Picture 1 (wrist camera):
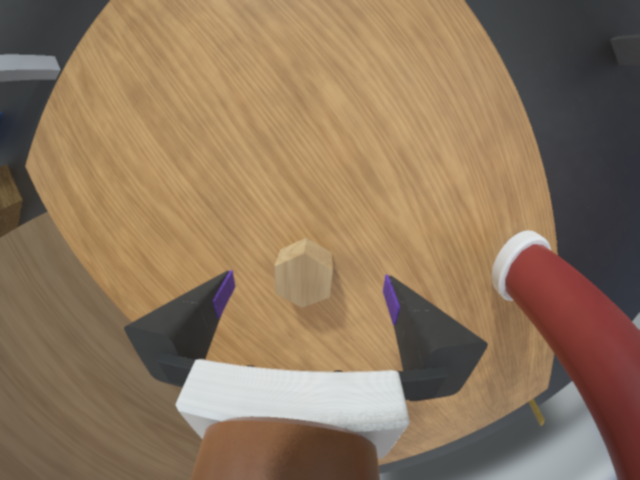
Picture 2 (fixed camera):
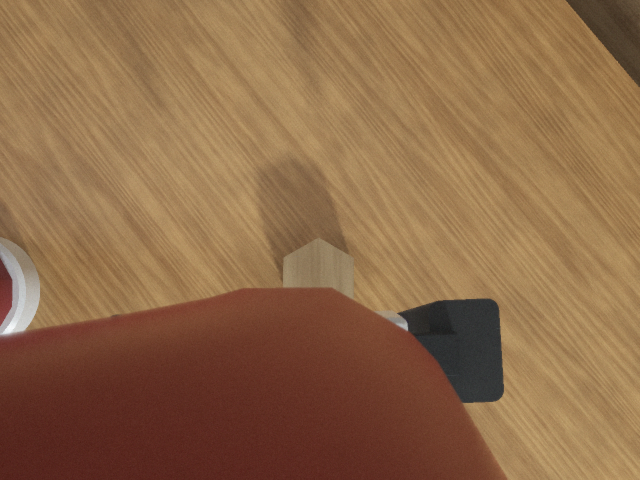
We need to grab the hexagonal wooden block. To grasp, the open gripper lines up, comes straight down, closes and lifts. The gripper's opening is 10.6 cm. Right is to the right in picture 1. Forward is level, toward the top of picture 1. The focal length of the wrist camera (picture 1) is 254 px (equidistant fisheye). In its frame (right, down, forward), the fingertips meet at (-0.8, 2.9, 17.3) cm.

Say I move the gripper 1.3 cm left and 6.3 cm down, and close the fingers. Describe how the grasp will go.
It slips out as the fingers close.

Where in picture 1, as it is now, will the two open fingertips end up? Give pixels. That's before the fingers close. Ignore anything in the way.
(242, 241) and (355, 244)

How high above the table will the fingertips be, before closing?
1.1 cm

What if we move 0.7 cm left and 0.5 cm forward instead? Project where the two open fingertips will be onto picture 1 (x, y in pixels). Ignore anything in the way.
(224, 271) and (375, 276)

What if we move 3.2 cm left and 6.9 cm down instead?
(226, 238) and (334, 241)
